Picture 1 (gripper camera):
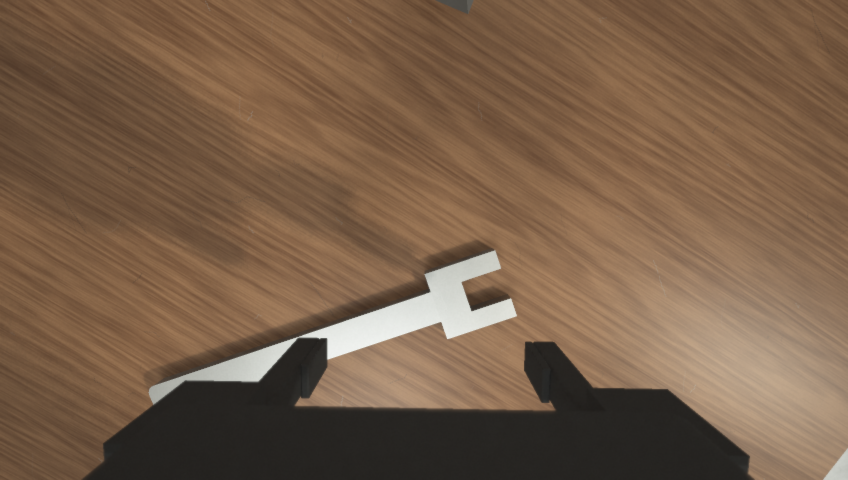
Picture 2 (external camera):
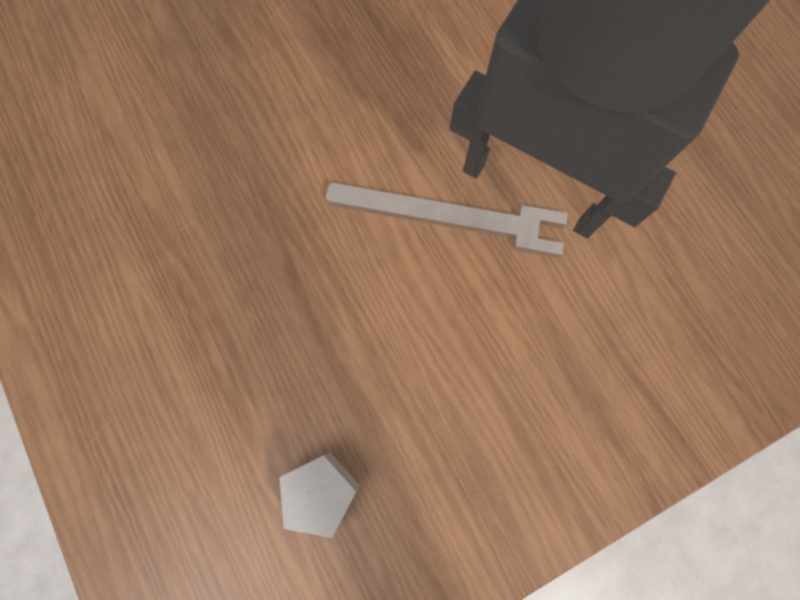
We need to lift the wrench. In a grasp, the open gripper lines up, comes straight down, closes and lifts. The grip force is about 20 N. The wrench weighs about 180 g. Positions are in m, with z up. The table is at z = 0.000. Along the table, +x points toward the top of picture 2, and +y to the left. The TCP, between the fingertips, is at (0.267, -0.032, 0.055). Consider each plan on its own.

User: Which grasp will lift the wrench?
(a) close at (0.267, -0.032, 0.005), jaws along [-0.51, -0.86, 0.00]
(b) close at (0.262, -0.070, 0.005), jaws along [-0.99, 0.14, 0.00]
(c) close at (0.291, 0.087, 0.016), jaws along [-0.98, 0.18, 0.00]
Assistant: (b)

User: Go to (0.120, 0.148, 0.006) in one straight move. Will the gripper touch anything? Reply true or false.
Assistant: true

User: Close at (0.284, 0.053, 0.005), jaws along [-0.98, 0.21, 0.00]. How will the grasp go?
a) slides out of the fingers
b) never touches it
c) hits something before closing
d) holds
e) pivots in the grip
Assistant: d

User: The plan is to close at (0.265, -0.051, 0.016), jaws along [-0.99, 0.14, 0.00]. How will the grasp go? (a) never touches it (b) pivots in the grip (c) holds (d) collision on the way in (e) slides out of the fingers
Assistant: a
